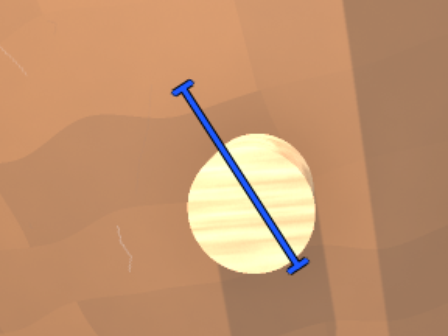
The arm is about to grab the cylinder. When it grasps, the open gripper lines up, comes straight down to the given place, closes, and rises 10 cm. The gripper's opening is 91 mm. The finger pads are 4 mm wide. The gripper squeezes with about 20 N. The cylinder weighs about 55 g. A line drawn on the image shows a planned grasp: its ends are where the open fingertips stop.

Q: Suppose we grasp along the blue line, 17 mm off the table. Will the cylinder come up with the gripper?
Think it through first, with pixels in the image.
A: Open fingertips: (182, 87) and (297, 265)
Way in: clear.
The fingers overlap it by 26 mm from their tips.
Width at the pads: 51 mm
Once gripped, the pads press on it head-on.
Weight: about 55 g
Center of mass: (255, 201), 1 mm horizontally from the middle of where it's gripped
The pads can hold that.
Answer: Yes.
